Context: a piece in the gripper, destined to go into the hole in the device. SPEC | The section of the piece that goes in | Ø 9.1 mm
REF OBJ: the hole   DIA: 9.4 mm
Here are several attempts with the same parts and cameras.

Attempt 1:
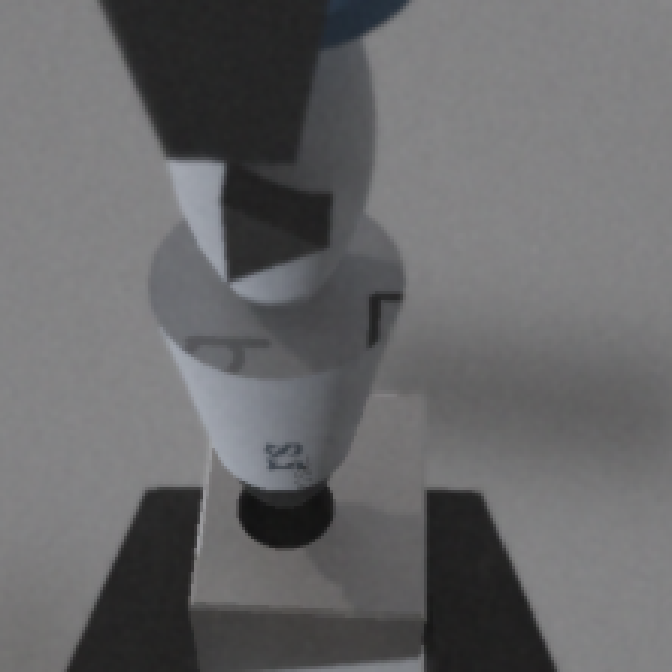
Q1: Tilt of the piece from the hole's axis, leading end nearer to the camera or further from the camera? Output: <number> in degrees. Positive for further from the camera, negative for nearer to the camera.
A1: 0
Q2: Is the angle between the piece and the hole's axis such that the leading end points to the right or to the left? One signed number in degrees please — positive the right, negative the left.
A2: 0
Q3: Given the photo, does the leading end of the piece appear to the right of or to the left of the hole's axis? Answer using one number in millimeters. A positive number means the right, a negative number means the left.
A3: 0.0
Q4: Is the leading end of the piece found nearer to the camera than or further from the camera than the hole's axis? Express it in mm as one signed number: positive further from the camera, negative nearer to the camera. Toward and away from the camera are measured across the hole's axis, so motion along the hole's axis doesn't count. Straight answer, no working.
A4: 0.0

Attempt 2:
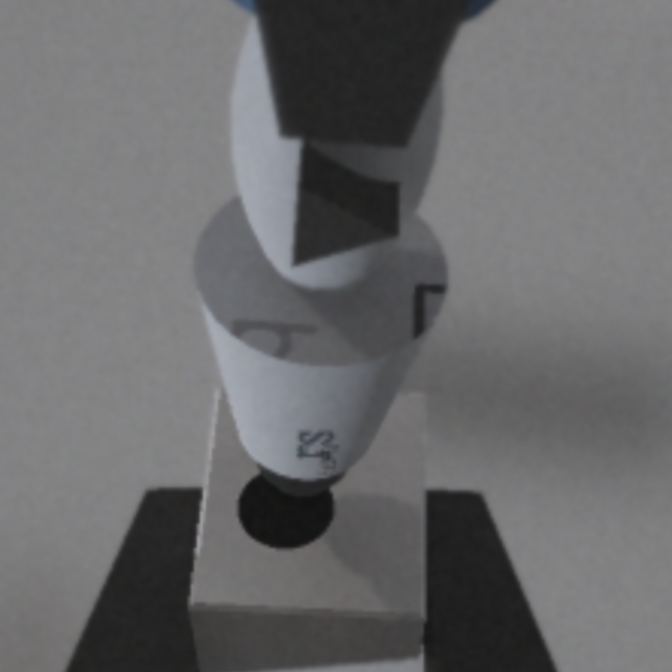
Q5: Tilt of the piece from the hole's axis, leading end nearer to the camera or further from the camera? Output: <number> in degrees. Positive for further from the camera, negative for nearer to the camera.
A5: 0
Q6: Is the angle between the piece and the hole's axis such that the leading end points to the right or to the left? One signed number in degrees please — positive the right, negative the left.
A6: -4
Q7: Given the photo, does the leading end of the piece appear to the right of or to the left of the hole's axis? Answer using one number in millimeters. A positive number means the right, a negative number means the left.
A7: 1.6
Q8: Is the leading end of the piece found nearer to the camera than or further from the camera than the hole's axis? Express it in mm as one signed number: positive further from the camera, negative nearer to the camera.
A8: 1.0

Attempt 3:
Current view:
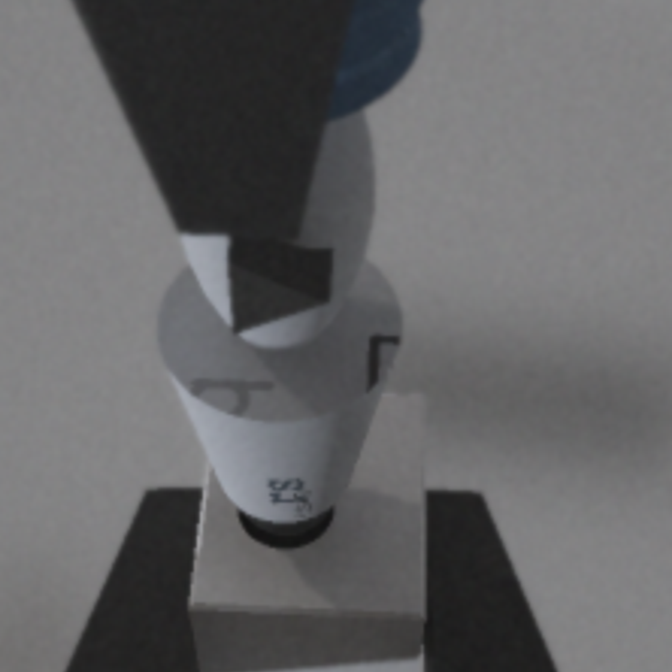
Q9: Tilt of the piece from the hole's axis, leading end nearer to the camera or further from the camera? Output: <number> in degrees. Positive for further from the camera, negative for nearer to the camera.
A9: 0
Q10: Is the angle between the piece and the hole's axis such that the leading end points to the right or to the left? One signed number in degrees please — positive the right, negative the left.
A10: 0
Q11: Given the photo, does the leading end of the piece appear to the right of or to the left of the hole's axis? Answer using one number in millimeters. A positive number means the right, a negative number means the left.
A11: 0.1
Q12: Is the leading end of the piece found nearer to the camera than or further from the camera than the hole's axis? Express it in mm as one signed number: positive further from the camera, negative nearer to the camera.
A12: 0.0

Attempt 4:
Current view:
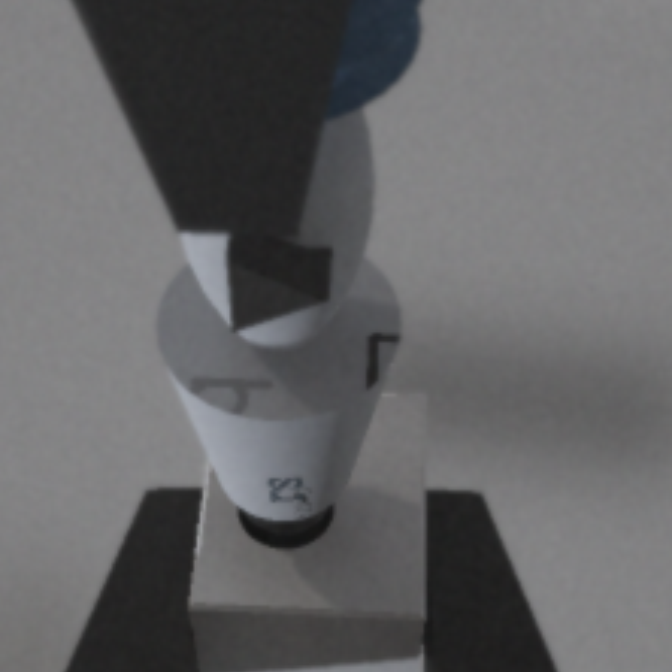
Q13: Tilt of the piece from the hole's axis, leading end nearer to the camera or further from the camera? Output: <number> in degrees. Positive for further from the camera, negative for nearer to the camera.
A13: 0
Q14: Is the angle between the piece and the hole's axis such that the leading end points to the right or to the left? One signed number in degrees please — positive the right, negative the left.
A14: 0
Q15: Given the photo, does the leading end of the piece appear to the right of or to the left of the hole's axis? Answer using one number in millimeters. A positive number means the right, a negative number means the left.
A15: 0.0
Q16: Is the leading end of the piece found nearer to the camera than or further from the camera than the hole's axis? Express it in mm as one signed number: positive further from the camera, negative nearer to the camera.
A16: 0.1

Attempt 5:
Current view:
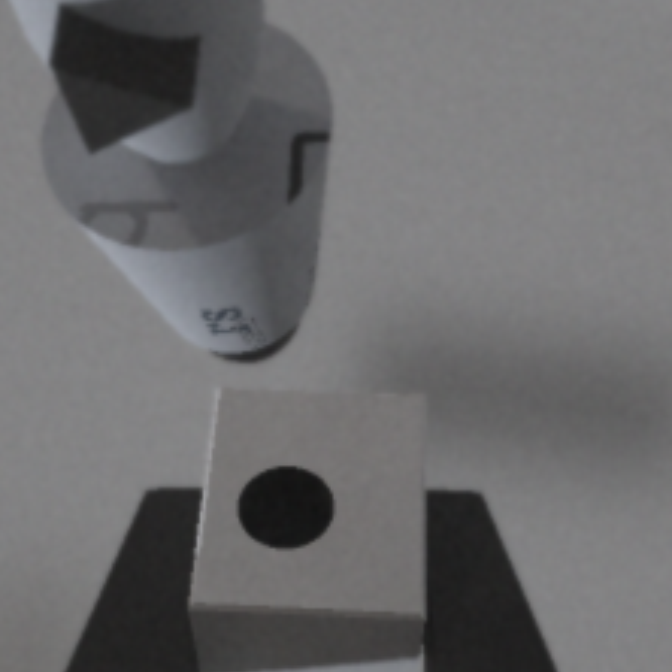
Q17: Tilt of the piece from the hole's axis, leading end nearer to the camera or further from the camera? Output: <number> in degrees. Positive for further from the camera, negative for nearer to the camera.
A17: 10
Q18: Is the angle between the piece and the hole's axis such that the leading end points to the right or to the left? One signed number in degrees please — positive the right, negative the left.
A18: 7
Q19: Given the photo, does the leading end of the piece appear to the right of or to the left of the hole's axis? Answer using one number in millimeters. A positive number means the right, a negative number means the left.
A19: -2.2
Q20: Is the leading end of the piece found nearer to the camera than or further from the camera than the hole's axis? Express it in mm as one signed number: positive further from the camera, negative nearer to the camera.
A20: 4.4

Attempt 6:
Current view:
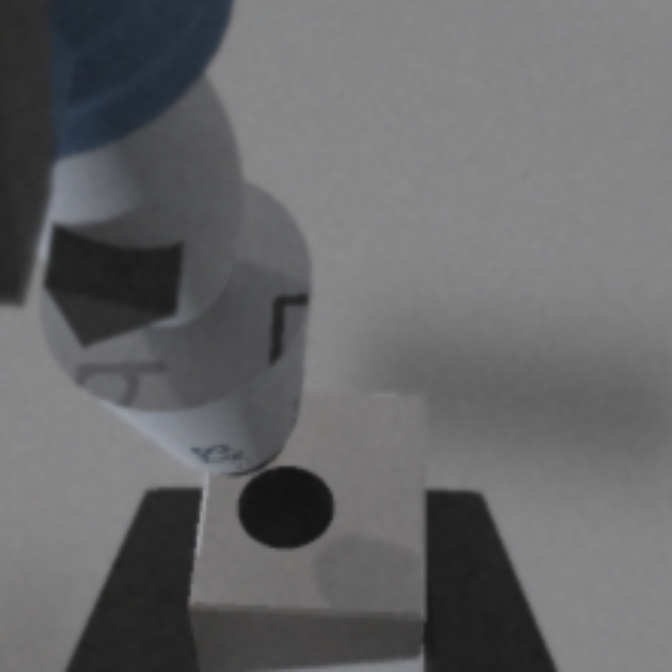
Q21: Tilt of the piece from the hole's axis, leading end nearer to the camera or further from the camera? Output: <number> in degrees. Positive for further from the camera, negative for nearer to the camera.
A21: 11
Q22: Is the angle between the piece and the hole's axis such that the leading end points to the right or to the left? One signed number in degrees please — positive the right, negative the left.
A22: 8
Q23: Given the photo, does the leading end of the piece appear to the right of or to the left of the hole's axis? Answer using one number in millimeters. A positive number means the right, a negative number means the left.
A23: -3.6
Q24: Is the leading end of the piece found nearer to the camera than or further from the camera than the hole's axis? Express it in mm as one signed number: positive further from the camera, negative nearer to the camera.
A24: 0.4

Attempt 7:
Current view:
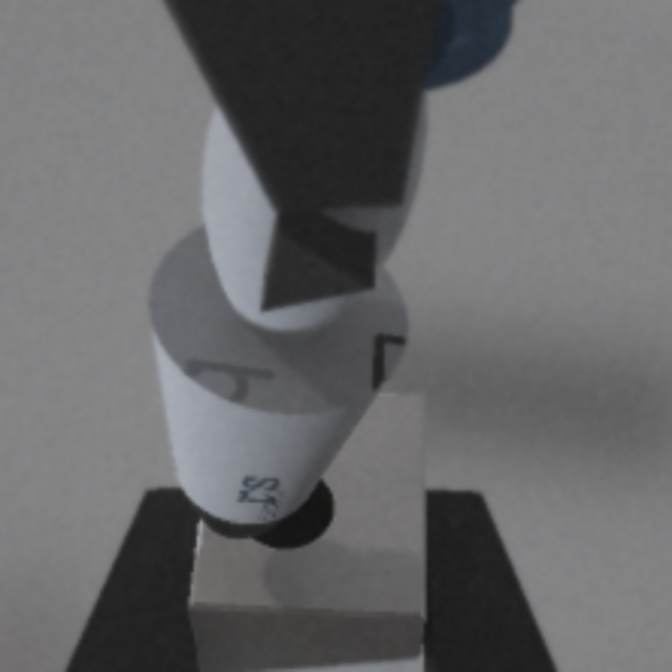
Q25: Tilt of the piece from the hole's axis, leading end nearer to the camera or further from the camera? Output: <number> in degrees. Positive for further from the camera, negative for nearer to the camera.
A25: 0
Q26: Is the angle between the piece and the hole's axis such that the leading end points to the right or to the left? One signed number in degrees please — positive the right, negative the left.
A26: -10
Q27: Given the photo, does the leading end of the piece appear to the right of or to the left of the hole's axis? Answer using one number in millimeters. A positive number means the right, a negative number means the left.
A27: -4.7
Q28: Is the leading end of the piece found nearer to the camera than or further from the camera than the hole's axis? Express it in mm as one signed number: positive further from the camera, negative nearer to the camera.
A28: -3.4

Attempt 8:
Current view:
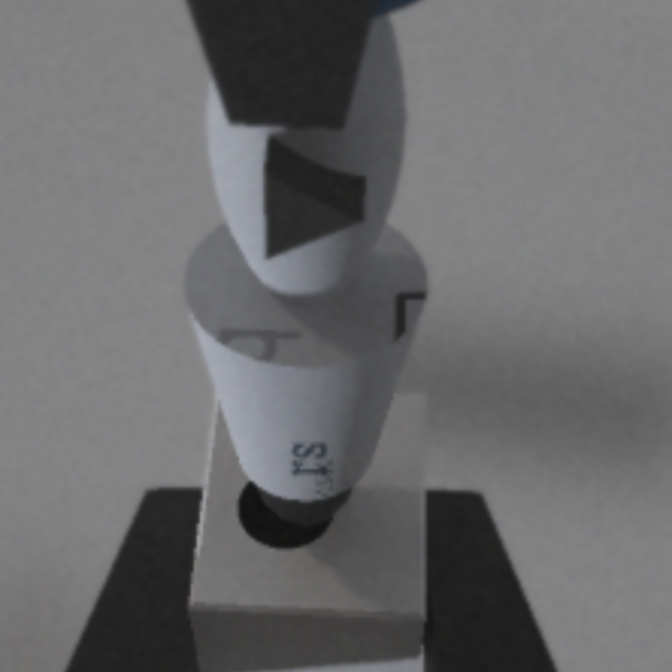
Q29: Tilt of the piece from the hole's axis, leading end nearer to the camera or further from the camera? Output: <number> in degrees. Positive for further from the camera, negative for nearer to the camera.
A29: -6
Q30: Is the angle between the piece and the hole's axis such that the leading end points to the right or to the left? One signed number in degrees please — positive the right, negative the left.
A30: -1
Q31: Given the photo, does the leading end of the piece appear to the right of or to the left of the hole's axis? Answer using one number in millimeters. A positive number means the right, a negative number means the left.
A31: 1.9
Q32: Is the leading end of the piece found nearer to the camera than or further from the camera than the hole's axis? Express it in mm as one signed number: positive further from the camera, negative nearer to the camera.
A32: -0.2
